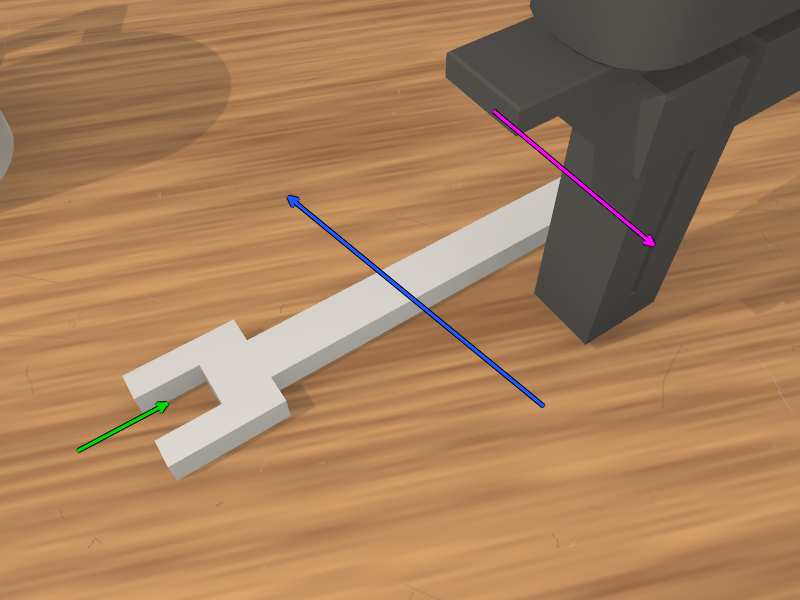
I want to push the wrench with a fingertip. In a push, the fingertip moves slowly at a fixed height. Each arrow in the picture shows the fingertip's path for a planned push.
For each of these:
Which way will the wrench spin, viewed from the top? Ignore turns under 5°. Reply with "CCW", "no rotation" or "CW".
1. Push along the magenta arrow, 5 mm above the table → CW
